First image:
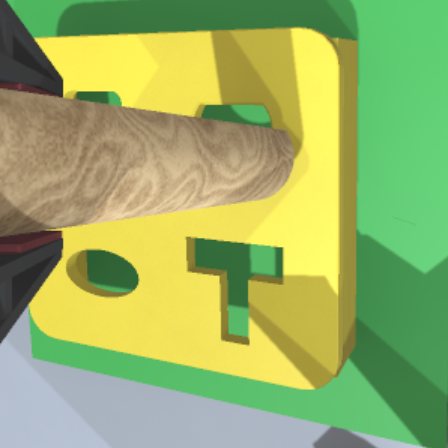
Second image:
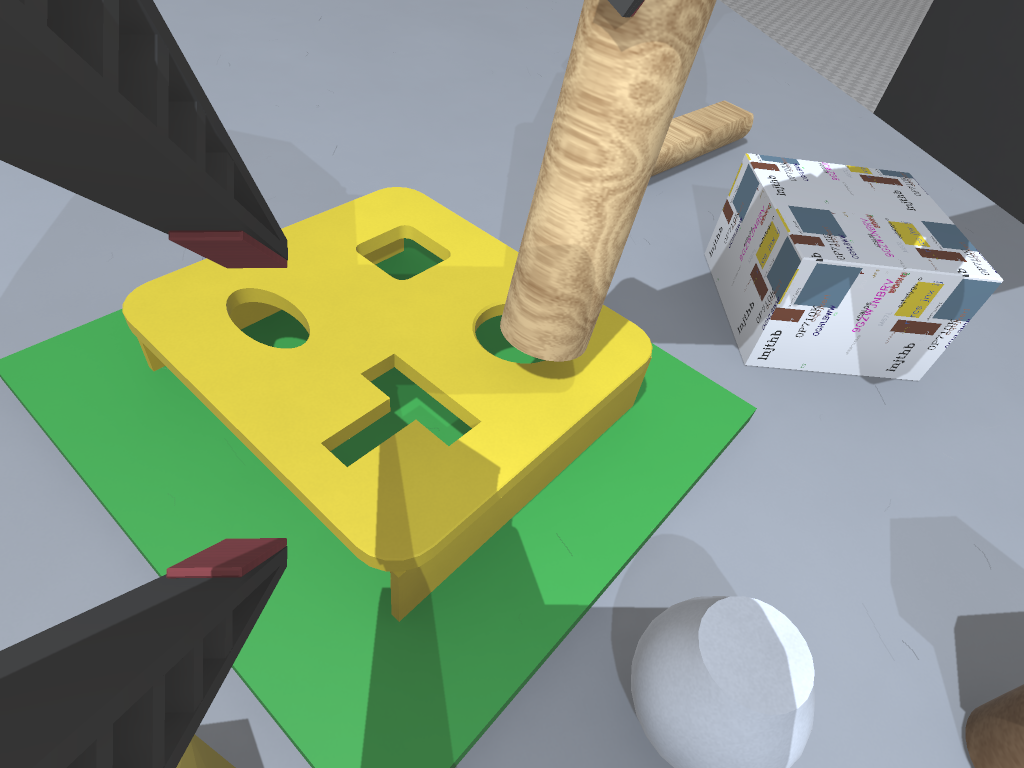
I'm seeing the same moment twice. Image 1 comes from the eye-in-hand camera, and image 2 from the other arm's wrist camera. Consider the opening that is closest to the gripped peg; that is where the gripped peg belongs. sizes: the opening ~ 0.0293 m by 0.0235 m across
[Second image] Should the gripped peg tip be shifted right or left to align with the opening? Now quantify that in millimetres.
left, 7.6 mm
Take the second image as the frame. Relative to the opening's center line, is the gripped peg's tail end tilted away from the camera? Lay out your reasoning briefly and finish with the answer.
If it were straight, the gripped peg would be seen about 49° from end-on
It's seen about 57° from end-on
Its tail end leans 57 - 49 = 8° away from the camera, so its leading end points toward the camera
=> yes
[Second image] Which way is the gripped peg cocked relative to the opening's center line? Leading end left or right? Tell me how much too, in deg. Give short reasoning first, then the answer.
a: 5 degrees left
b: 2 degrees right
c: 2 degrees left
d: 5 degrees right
Leading end at (544, 333)
50 mm back along its center line: (594, 173)
If it were straight, that would be at (576, 180)
The difference has a component of 17.0 px right
At about 4.04 px/mm, that's 17.0 / 4.04 = 4.2 mm
Its tail end leans asin(4.2 / 50) = 5° that way, so its leading end points left
=> a
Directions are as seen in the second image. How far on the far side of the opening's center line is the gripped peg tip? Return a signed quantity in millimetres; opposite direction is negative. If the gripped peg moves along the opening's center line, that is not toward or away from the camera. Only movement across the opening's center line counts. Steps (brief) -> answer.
The second image: leading end at (544, 333), opening at (519, 330)
The first image: leading end at (252, 156), opening at (230, 131)
Let g be the gap along the axis, d the offset away from the second image's camera, and s the offset to the right in the second image
s ≈ 7.6 mm
In the second image it looks 0.3 mm out along the axis: 0.76 g + 0.65 d - 0.02 s = 0.3
In the first image it looks 8.9 mm across the axis (down is positive): -0.95 d - 0.32 s = 8.9
Solving: g = 10.8 mm, d = -11.9 mm
=> -11.9
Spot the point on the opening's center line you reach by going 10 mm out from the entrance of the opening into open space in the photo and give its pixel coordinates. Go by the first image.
(216, 135)
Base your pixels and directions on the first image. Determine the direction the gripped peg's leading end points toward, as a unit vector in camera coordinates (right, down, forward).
[0.38, 0.02, 0.92]
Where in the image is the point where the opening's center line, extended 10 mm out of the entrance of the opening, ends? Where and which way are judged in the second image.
(524, 306)
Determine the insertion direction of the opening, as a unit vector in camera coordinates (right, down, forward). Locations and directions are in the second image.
[-0.12, 0.69, 0.72]
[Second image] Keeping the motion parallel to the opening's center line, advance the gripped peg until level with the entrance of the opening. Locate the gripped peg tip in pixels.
(538, 359)
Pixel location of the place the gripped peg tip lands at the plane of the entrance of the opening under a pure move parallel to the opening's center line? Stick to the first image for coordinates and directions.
(266, 151)
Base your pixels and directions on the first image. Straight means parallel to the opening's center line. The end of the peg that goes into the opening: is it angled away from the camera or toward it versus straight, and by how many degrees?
Away from the camera, 3°
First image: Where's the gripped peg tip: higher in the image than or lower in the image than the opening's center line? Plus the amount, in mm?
lower, 9.5 mm
